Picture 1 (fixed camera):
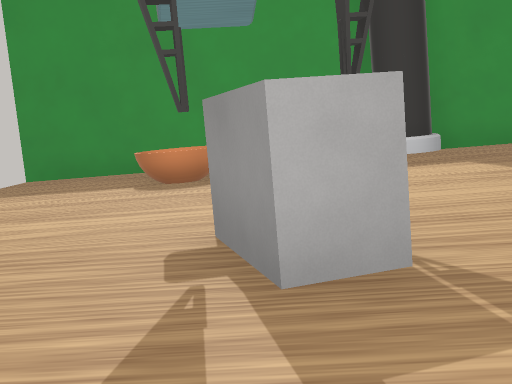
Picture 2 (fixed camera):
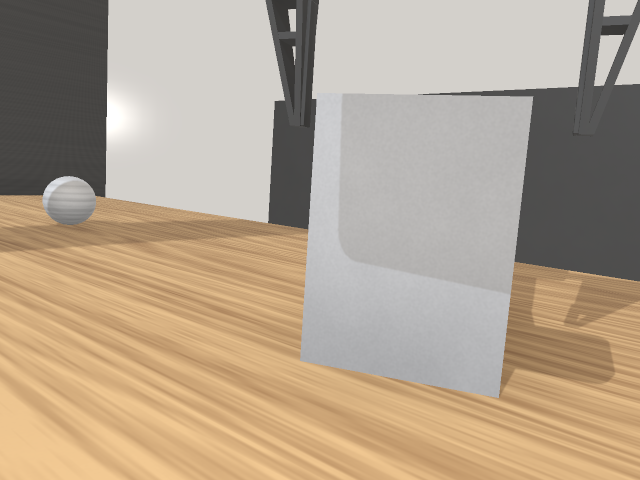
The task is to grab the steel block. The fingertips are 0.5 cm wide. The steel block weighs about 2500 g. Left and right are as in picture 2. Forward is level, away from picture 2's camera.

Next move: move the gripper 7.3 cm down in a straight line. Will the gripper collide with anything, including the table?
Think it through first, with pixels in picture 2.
Path of the gripper's tip: (426, 130) to (403, 387)
Height above the table: 6.1 cm to -1.2 cm
After 6.3 cm, a finger hits the table at (543, 379).
Answer: Yes
